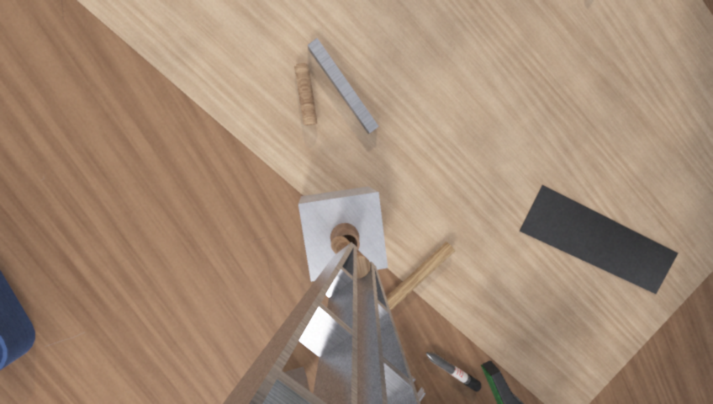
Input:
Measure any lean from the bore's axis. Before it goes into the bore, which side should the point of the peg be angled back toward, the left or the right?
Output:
It should be angled back toward the right.
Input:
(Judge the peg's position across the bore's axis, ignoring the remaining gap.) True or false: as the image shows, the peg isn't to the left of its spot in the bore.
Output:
False
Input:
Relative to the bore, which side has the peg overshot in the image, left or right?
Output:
Left
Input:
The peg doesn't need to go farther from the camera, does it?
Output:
Yes, it does.
